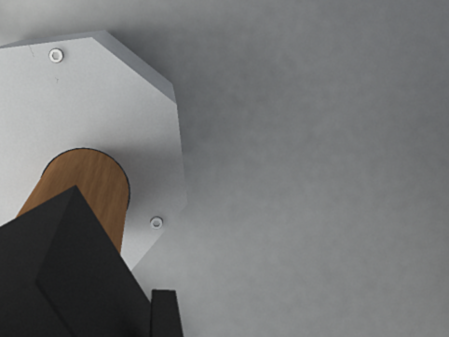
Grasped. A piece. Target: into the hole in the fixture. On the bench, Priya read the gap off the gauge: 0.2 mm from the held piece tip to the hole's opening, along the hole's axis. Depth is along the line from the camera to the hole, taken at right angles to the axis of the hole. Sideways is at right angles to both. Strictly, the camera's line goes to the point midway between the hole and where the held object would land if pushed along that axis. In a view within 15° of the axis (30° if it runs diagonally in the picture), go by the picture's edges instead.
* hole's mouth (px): (84, 192)
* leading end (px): (84, 191)
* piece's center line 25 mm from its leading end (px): (76, 214)
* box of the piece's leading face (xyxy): [41, 149, 128, 232]
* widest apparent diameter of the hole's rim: 92 px
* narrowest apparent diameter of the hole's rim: 86 px
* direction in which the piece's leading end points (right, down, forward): [0.00, -0.32, 0.95]
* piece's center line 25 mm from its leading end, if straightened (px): (76, 214)
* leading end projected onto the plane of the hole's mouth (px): (84, 191)
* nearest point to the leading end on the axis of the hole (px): (84, 192)
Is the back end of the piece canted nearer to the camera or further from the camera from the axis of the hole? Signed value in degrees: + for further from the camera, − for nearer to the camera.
0.0
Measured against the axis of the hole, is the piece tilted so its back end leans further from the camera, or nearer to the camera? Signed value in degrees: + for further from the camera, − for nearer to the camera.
0.0
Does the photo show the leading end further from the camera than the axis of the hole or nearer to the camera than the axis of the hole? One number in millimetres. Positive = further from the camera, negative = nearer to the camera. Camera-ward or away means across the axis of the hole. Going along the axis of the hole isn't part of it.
-0.4
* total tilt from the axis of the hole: 0.0°
